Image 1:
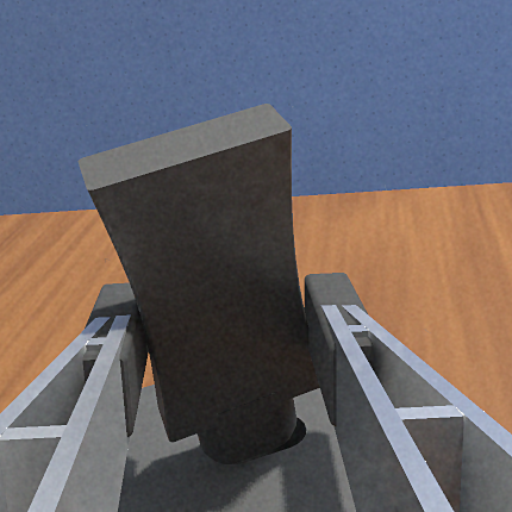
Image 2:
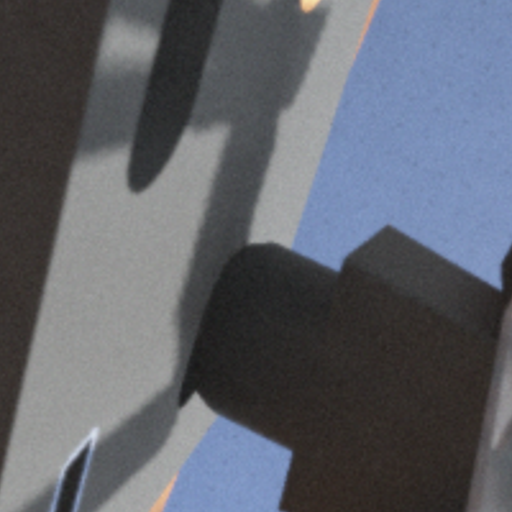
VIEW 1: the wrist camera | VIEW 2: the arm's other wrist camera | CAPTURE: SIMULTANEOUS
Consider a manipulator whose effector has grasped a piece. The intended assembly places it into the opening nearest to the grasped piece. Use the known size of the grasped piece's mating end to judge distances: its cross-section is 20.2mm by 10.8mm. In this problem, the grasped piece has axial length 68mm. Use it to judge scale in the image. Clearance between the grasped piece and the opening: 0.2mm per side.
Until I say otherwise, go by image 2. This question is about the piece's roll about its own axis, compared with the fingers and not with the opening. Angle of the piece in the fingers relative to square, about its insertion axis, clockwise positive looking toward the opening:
-16°
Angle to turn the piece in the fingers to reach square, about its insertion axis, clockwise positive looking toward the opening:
+16°
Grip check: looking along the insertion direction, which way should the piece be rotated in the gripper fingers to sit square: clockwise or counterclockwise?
Clockwise
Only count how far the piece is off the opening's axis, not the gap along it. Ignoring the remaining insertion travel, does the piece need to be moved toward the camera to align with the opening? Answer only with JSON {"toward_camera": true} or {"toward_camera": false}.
{"toward_camera": false}
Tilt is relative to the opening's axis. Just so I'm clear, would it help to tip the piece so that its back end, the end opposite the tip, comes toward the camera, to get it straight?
No
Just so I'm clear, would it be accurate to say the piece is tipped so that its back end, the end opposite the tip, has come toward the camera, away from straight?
Yes
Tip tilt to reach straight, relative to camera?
11° toward the camera.
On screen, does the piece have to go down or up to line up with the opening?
Down
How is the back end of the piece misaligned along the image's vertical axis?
Tilted down
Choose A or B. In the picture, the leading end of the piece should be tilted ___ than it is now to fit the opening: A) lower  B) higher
A
